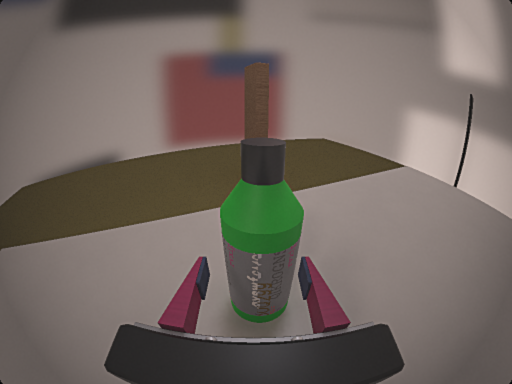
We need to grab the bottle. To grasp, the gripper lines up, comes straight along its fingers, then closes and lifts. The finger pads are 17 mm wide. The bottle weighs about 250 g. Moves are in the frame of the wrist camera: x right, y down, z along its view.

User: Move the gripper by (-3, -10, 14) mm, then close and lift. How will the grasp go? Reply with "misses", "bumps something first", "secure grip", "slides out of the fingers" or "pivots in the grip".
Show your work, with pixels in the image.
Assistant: Open fingertips: (208, 245) and (291, 245)
Their height above the table: 92 mm
Way in: a finger hits the bottle at (293, 239).
Answer: bumps something first
